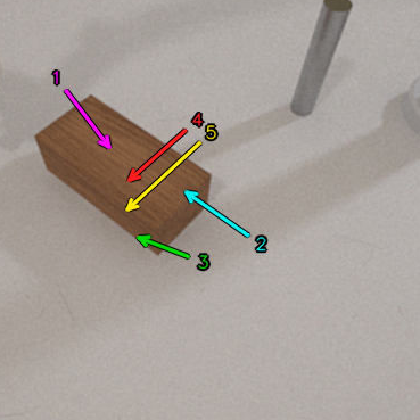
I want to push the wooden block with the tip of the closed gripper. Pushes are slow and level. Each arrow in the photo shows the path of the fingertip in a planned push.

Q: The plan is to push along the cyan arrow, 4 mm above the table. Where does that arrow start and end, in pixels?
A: From (248, 235) to (186, 192)

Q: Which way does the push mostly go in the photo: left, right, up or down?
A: left

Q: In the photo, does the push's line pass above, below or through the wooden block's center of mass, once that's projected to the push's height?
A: Above it

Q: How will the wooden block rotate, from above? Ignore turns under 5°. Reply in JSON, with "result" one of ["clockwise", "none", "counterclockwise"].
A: {"result": "counterclockwise"}
